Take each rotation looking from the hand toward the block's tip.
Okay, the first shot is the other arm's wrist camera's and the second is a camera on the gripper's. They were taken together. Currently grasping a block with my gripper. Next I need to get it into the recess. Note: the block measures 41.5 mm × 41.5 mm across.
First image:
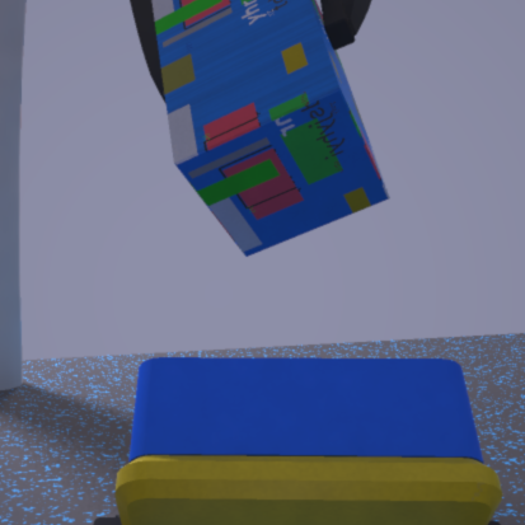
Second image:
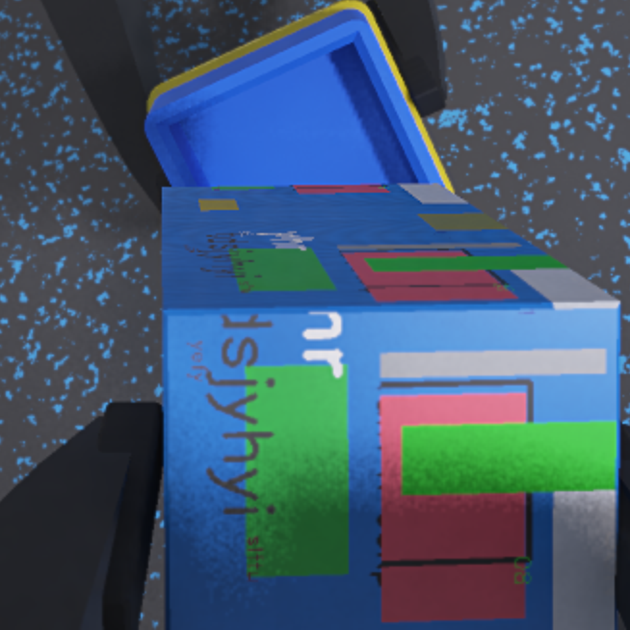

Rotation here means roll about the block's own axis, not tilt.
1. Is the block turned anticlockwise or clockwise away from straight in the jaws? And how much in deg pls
0 degrees
